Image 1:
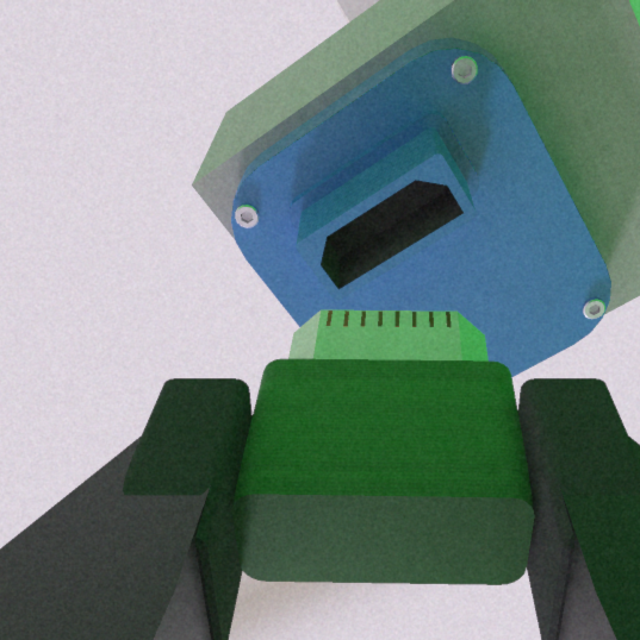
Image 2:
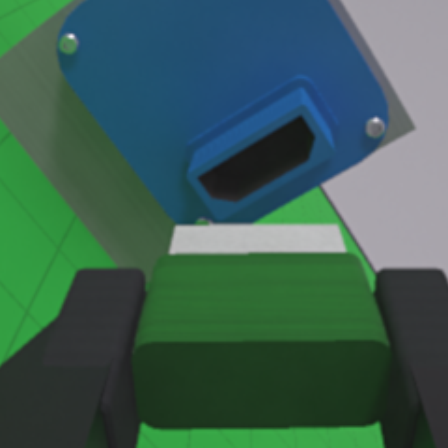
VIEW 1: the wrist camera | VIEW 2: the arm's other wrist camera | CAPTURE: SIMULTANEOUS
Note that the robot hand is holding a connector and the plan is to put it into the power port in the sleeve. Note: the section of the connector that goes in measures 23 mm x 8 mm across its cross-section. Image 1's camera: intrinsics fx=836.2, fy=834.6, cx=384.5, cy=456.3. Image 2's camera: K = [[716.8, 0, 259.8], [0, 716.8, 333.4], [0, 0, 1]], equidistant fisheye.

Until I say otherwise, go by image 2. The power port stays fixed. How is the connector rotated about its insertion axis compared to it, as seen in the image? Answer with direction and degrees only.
clockwise 33 degrees
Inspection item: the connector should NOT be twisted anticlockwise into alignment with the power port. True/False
False
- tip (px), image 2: (256, 250)
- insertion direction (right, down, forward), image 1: [-0.02, -0.60, 0.80]
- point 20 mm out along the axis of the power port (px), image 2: (257, 203)
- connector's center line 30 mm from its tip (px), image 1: (383, 506)
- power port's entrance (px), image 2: (260, 164)
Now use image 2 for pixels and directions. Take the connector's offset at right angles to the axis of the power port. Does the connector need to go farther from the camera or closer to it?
Closer to the camera, by 0.7 mm.
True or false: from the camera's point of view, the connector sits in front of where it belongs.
False
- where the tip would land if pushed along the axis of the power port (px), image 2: (262, 167)
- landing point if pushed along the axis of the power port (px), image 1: (382, 226)
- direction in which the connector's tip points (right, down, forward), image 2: [-0.02, -0.50, 0.86]
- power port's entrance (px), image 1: (385, 231)
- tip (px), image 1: (389, 338)
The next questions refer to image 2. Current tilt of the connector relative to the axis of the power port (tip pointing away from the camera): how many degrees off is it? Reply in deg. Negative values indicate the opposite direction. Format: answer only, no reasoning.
+2
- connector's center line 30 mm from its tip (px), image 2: (261, 362)
